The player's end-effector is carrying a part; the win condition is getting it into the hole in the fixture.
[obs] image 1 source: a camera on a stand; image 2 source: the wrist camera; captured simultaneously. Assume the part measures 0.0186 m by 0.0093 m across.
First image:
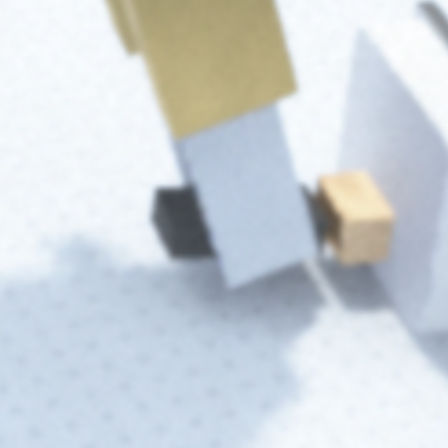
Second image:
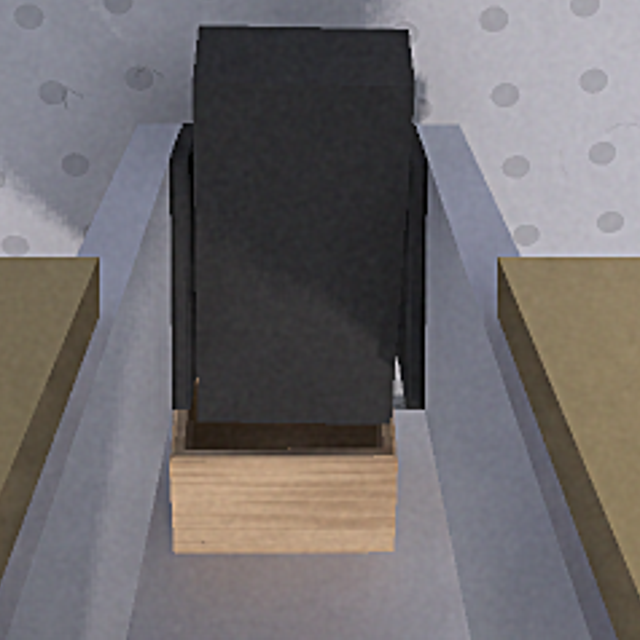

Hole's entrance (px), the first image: [327, 218]
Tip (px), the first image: [314, 217]
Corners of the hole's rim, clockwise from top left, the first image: [317, 181], [343, 221], [338, 257], [312, 215]
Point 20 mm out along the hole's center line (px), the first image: [250, 224]
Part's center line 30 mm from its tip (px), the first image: [197, 222]
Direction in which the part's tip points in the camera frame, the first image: [0.94, -0.06, 0.32]
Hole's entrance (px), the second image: [283, 412]
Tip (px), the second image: [294, 388]
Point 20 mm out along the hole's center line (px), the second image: [282, 252]
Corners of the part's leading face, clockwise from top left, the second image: [202, 354], [386, 357], [391, 424], [197, 421]
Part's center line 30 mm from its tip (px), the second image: [301, 140]
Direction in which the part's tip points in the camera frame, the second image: [-0.02, 0.87, 0.50]
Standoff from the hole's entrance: 3.0 mm
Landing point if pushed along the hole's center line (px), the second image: [294, 411]
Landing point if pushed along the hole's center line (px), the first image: [326, 216]
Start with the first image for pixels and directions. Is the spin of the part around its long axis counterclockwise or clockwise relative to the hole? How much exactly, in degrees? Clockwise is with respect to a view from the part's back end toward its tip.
0°
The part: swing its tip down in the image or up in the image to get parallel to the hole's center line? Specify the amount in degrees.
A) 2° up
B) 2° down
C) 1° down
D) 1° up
A
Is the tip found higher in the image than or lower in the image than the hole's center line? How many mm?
Higher, 0.5 mm
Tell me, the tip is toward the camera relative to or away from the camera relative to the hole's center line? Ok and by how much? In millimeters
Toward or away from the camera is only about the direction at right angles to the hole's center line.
Away, 1.0 mm
